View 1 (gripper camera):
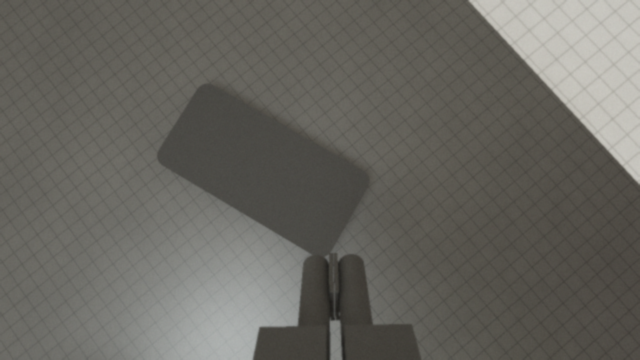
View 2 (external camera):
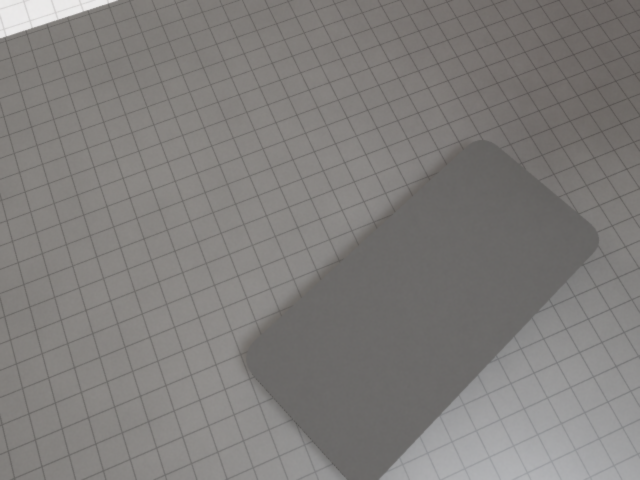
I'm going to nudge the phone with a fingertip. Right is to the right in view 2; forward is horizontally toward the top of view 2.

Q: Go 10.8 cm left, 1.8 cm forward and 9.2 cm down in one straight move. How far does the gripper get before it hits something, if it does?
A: All the way
